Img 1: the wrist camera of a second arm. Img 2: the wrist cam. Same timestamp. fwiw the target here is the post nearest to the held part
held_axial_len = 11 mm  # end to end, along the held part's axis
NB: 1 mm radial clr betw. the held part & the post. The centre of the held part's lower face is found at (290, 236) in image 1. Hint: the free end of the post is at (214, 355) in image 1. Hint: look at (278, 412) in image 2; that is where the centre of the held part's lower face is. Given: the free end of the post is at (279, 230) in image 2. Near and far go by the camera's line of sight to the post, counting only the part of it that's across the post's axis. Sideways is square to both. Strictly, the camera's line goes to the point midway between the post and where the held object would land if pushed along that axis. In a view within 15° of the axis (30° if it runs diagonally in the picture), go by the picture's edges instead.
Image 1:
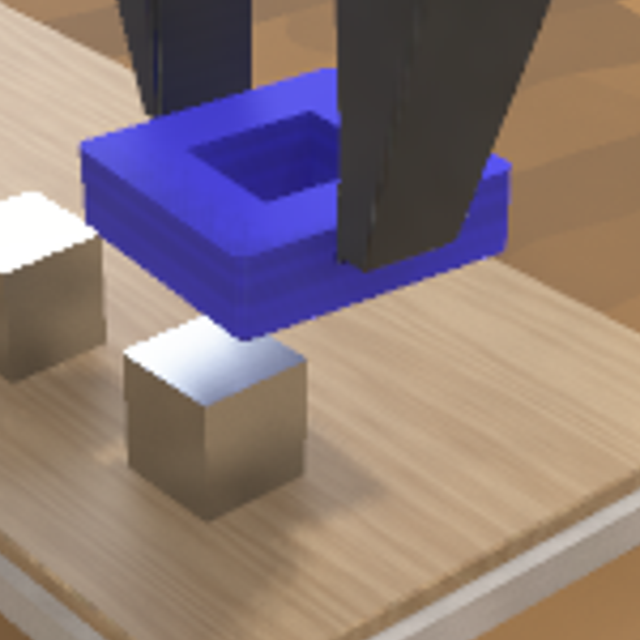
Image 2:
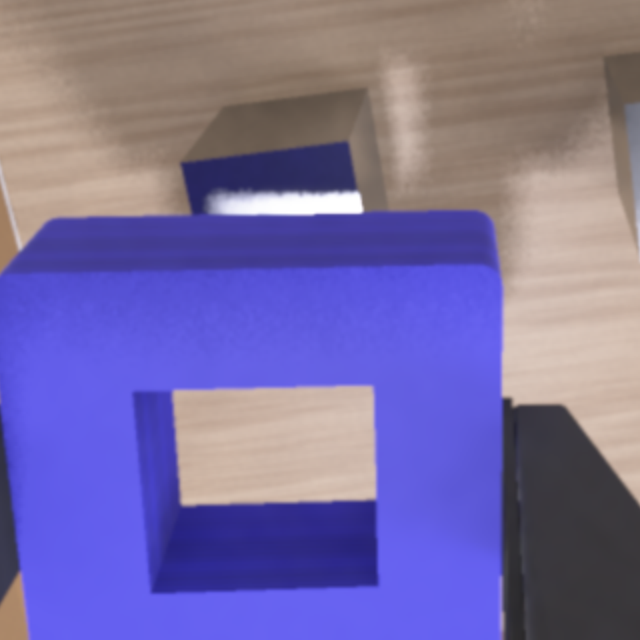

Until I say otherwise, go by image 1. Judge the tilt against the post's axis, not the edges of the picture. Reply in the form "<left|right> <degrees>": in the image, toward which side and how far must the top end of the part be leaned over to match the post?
right 2
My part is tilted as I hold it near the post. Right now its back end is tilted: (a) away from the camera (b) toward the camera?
a
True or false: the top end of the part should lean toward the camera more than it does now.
True
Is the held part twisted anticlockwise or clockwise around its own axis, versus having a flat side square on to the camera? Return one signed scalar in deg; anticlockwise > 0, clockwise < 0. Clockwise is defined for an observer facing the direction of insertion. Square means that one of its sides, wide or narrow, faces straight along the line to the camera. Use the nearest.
33
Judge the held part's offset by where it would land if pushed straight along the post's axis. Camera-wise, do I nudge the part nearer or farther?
nearer
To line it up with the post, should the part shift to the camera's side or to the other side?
the camera's side
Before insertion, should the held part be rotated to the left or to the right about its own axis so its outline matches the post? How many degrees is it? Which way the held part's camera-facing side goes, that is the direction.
Right, 8°
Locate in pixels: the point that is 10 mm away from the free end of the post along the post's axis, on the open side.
(214, 285)
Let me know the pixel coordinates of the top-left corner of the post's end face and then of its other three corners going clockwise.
(122, 351), (223, 307), (308, 358), (205, 406)
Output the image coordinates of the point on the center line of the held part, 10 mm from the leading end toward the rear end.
(289, 161)
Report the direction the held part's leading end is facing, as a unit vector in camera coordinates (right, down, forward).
[0.07, 0.77, 0.63]
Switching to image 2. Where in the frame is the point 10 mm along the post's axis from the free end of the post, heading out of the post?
(259, 277)
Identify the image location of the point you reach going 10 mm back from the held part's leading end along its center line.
(261, 484)
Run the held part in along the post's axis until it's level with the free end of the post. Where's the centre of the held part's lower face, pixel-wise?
(301, 340)
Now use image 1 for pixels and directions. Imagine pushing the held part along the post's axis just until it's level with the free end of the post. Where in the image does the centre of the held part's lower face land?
(288, 322)
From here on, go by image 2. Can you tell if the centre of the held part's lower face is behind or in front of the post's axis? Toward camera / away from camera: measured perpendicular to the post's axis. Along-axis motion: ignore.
Behind
